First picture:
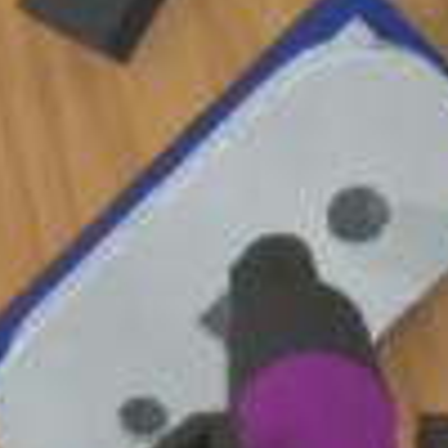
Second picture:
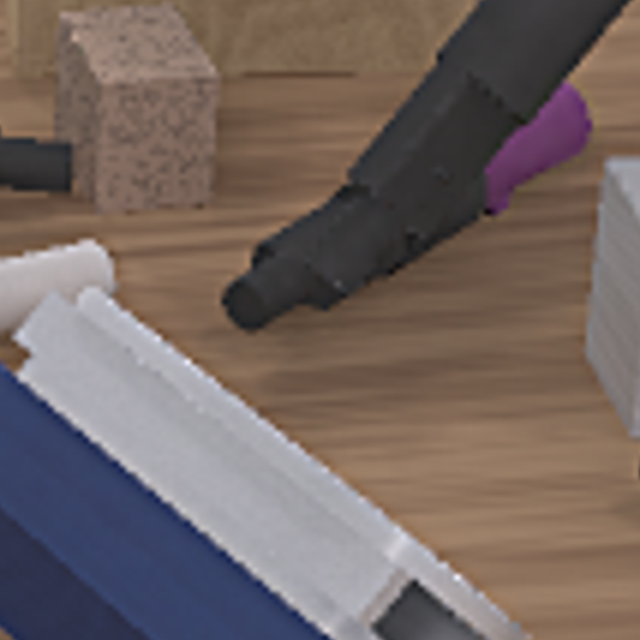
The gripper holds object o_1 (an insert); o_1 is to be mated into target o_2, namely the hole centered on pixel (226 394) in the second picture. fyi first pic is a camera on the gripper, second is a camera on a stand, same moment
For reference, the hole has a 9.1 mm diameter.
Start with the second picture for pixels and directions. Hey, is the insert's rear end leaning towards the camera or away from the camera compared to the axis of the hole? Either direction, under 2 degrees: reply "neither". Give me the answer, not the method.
neither
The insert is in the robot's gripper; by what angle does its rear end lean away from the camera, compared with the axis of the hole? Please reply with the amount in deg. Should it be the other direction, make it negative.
0
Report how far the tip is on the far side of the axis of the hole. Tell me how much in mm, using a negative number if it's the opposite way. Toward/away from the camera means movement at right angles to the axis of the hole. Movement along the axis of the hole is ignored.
-11.9
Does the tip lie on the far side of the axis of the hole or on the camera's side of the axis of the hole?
Camera's side
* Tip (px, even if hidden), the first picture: (282,262)
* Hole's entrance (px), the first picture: (358,218)
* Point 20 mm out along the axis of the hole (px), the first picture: (375,257)
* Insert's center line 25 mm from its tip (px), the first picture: (294,326)
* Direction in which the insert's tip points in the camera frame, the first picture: [0.01, -0.22, 0.97]
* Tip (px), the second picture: (327,278)
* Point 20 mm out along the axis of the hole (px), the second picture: (321,278)
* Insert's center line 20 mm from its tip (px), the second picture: (424,160)
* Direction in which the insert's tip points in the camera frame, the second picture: [-0.63, 0.77, 0.04]
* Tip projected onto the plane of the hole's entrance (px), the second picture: (230,396)
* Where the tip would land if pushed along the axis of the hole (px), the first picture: (274,222)
